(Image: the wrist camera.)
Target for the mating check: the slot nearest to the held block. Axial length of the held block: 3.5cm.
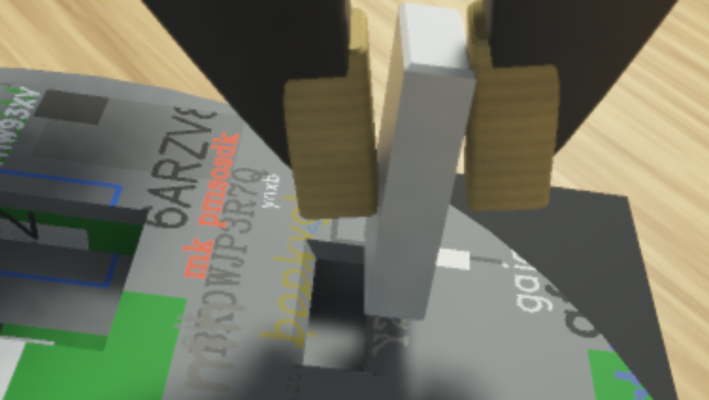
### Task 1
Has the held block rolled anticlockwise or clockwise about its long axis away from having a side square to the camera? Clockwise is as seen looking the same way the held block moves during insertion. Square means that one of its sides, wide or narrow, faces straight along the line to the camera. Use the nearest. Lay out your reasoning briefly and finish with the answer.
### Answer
Across its lower end, its midline runs from x=368, y=274 to x=414, y=279
Square to the camera, that would run from x=369, y=272 to x=414, y=280
So it's rolled about 7° anticlockwise
So: Anticlockwise

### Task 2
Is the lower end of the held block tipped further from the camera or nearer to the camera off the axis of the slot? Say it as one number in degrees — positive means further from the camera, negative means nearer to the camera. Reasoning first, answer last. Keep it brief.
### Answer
Lower end at x=391, y=276
30 mm back along its center line: x=428, y=74
If it were straight, that would be at x=431, y=90
The difference has a component of 18.2 px further from the camera
At about 4.36 px/mm, that's 18.2 / 4.36 = 4.2 mm
Its rear end leans asin(4.2 / 30) = 8° that way, so its lower end points nearer to the camera
So: -8

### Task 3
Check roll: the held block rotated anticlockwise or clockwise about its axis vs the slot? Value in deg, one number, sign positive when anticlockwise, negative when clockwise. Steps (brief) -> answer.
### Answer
Across its lower end, its midline runs from x=368, y=274 to x=414, y=279
Matched to the slot, that would run from x=368, y=273 to x=414, y=279
So it's rolled about 2° anticlockwise
So: 2

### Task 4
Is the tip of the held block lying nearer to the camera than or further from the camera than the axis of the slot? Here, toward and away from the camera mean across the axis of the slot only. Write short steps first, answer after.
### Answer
Lower end at x=391, y=276, slot at x=342, y=302
Gap along the axis ≈ 4.5 mm
Pushed straight in, it lands at x=387, y=299
Its miss has a component of 11.6 px further from the camera
Scale that way ≈ 4.77 px/mm
Offset = 11.6 / 4.77 = 2.4 mm
So: Further

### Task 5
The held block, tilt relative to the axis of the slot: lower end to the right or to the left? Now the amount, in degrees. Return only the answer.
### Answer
Right, 1 degree

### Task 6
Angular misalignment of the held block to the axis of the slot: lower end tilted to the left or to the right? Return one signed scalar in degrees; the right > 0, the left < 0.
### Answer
1

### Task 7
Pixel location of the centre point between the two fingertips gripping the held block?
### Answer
x=421, y=192

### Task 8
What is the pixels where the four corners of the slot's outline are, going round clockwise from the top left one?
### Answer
x=316, y=248, x=376, y=256, x=370, y=362, x=304, y=354

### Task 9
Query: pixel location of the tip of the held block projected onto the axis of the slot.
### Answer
x=345, y=280

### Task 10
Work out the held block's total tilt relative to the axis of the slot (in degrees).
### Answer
8 degrees
